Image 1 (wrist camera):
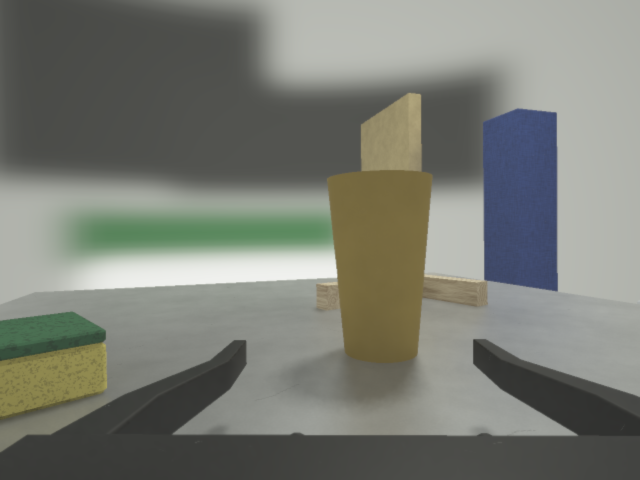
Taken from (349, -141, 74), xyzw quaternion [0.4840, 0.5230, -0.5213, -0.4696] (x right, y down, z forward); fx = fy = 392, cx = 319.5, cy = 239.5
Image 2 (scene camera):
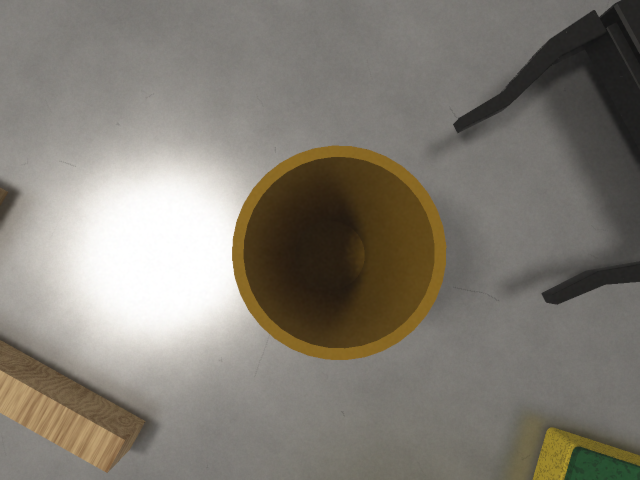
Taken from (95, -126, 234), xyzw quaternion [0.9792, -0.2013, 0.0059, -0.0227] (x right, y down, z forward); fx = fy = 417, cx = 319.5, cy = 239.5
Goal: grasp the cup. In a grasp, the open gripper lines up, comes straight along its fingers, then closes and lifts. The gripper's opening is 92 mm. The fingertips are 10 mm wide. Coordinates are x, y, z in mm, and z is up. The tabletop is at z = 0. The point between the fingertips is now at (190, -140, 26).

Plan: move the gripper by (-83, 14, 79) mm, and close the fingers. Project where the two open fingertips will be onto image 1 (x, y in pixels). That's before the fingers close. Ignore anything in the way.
(303, 184) and (454, 181)

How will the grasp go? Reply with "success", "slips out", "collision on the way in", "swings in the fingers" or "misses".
success

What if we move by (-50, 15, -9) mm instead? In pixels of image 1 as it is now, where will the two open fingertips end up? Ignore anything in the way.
(300, 340) and (474, 340)

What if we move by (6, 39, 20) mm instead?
(339, 306) and (582, 304)

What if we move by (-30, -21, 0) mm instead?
(220, 333) and (409, 332)

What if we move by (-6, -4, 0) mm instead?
(240, 348) and (458, 347)

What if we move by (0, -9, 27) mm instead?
(224, 287) and (450, 285)

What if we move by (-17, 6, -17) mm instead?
(269, 379) and (475, 379)

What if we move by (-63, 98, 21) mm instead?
(452, 282) and (624, 280)

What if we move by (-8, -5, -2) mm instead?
(241, 352) and (456, 352)
